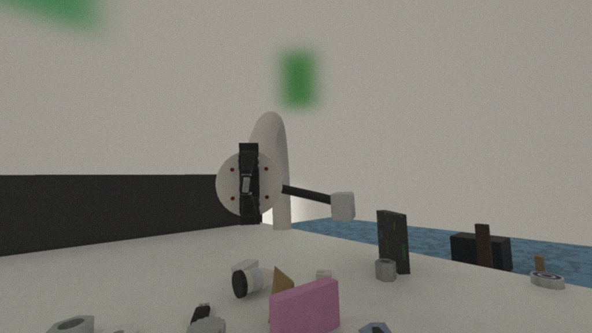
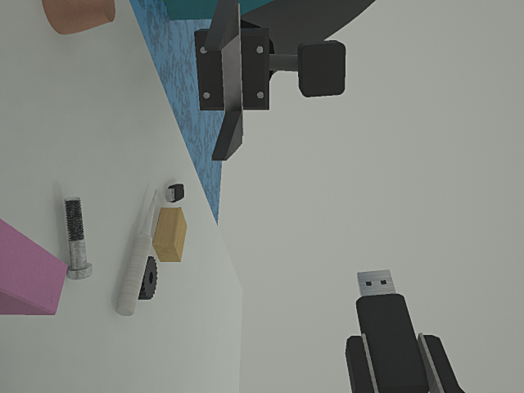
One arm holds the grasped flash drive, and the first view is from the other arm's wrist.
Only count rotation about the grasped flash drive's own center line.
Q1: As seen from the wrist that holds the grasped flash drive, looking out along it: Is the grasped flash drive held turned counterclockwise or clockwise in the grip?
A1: counterclockwise
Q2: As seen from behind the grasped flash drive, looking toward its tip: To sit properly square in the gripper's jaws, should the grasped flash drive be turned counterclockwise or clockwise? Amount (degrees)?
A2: 7° clockwise
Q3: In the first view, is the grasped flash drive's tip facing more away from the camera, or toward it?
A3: toward
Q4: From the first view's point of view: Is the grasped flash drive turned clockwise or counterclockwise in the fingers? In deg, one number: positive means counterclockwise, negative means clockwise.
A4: -7
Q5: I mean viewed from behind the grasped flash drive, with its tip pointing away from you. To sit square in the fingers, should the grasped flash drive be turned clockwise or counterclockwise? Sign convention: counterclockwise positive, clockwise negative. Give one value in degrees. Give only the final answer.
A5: -7
